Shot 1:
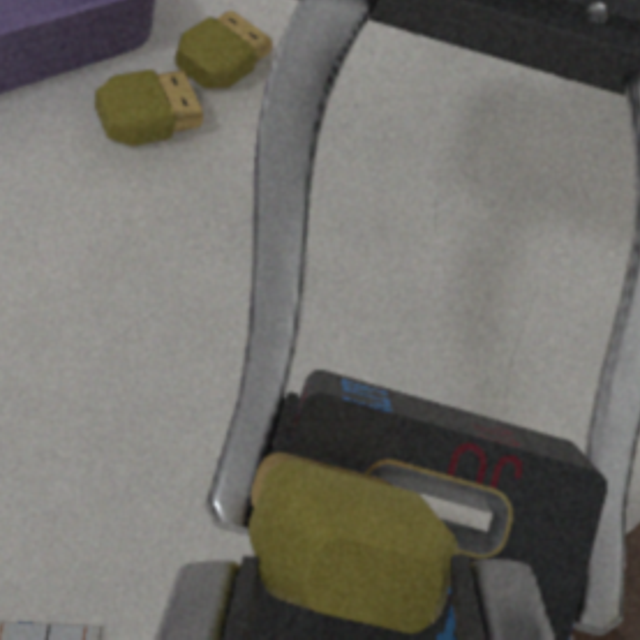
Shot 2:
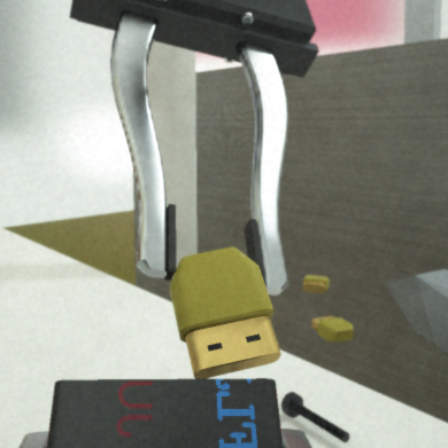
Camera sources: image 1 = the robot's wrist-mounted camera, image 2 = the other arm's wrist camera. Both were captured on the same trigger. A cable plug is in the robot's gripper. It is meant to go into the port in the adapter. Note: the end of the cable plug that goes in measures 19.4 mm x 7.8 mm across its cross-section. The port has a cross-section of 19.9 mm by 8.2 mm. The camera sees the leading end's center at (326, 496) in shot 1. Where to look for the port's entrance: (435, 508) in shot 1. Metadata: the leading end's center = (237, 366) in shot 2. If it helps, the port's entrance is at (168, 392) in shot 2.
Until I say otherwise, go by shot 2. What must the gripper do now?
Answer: Tilt the cable plug's back end 12° to the right, pivoting on its leading end. Shift the cable plug 15 mm to the left and 2 mm toward the viewer. Then push it straight in.
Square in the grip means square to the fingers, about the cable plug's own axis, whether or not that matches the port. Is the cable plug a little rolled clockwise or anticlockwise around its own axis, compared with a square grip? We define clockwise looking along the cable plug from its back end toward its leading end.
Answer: Clockwise
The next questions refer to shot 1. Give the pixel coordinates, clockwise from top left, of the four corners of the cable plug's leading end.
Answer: (264, 447), (404, 484), (385, 543), (244, 508)
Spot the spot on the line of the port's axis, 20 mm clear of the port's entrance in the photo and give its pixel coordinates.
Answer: (453, 564)
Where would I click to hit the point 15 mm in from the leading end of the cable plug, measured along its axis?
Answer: (351, 542)
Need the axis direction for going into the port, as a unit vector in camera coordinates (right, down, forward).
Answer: [-0.06, 0.10, 0.99]
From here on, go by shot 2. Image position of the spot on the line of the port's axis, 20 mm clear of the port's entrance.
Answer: (168, 301)
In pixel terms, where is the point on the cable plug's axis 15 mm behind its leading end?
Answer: (220, 302)
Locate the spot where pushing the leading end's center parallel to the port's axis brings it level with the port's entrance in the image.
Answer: (239, 393)
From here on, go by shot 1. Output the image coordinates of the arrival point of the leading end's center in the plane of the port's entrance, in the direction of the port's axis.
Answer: (325, 483)
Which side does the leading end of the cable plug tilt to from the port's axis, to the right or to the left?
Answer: Left
